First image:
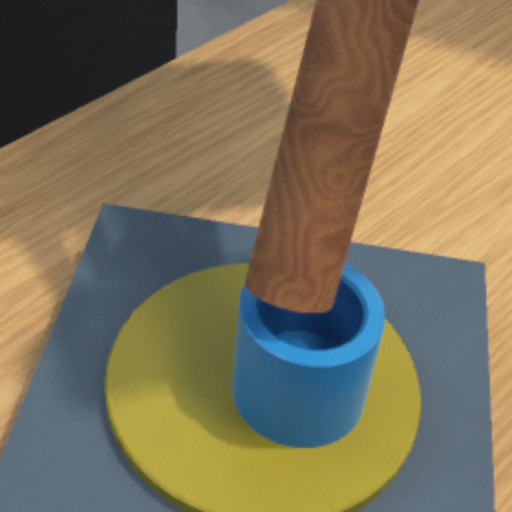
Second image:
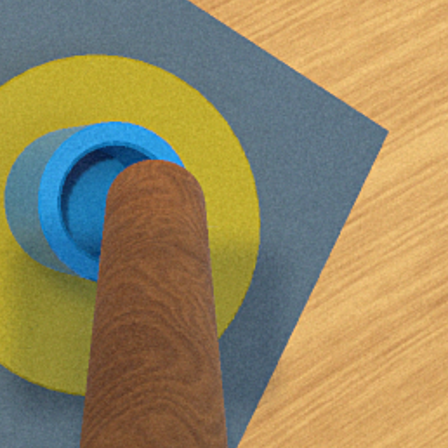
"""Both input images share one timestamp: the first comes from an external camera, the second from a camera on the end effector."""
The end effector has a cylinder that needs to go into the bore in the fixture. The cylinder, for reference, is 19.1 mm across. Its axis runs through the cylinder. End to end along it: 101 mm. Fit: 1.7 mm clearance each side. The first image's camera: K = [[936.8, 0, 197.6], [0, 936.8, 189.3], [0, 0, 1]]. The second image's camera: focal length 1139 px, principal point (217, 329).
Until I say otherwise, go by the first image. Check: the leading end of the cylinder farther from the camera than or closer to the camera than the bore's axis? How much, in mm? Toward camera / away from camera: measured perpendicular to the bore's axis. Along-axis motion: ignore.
Closer, 2.3 mm
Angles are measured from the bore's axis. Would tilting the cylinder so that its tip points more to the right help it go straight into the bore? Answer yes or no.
yes
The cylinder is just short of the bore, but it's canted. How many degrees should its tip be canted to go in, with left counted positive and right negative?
-6°
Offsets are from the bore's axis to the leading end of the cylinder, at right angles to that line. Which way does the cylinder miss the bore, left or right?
left
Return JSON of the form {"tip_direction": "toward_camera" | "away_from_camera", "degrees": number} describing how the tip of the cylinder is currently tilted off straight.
{"tip_direction": "toward_camera", "degrees": 28}
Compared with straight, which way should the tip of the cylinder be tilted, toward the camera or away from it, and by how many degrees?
Away from the camera, 28°
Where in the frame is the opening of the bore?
(312, 306)
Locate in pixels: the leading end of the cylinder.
(288, 292)
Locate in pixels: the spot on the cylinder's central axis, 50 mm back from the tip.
(350, 62)
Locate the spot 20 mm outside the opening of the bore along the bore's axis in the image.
(322, 241)
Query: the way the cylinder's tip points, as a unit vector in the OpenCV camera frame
[-0.22, 0.94, 0.26]
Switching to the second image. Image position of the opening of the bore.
(118, 203)
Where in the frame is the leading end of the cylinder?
(155, 206)
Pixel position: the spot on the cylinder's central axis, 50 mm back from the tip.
(154, 332)
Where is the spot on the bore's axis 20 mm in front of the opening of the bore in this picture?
(152, 205)
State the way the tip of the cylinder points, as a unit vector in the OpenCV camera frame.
[-0.04, -0.48, 0.88]
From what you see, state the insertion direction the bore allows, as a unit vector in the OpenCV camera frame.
[-0.38, -0.12, 0.92]
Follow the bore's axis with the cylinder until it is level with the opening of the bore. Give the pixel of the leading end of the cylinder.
(146, 206)
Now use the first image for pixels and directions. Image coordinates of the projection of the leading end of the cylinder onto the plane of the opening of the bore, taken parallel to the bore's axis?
(286, 310)
